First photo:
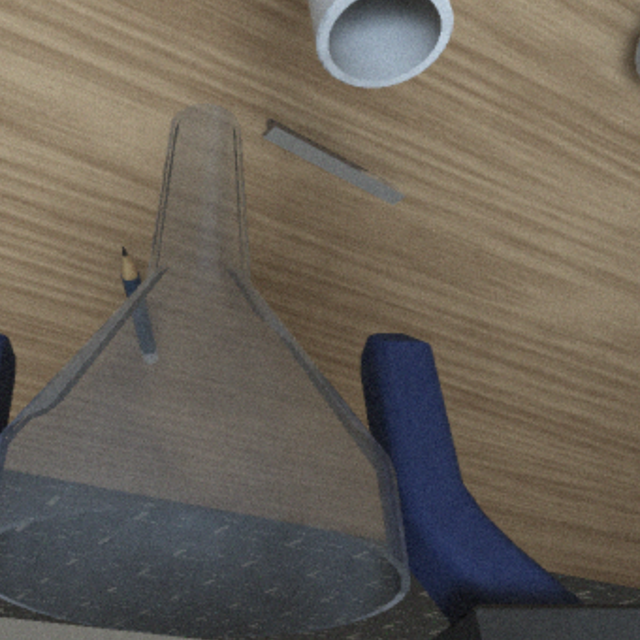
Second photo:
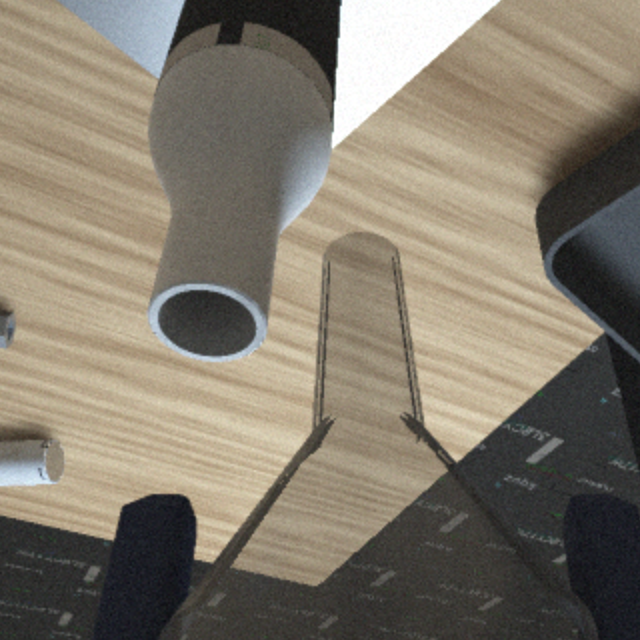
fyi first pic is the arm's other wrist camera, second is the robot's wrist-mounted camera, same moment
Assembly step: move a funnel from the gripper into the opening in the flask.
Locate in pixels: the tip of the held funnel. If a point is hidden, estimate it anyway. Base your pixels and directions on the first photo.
(205, 130)
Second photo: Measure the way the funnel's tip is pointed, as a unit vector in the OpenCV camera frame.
[-0.04, -0.80, 0.60]
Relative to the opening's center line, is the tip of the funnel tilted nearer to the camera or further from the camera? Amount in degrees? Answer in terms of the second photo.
nearer, 1°
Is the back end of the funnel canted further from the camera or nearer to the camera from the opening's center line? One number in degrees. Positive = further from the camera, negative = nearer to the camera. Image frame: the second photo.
+1
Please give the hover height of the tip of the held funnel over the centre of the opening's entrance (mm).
2.4 mm
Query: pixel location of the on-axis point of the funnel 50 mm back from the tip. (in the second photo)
(375, 591)
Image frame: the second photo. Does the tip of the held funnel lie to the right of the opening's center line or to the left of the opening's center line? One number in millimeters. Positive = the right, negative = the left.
+21.9
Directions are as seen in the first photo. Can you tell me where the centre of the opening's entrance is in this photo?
(384, 37)
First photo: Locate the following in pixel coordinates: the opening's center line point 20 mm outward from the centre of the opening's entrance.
(410, 135)
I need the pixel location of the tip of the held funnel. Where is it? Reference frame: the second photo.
(361, 261)
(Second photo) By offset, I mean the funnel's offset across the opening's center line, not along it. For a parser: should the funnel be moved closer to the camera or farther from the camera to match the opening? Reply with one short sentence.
It should be moved farther from the camera.
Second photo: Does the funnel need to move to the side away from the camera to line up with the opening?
Yes
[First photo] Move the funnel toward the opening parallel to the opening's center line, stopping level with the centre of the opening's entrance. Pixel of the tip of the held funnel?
(204, 120)
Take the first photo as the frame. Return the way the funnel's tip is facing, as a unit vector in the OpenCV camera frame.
[0.04, -0.77, 0.64]
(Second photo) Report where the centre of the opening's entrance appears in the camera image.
(207, 324)
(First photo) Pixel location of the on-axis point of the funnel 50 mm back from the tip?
(192, 428)
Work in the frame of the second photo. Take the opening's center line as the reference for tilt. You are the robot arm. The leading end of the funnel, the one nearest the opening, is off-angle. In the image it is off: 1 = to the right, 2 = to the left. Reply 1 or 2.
2
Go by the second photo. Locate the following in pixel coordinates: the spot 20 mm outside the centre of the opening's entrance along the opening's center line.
(188, 425)
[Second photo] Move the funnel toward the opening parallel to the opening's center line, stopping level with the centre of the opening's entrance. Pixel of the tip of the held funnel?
(361, 250)
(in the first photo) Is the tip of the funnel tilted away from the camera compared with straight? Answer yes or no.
yes
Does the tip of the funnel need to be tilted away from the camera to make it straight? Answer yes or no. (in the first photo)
no
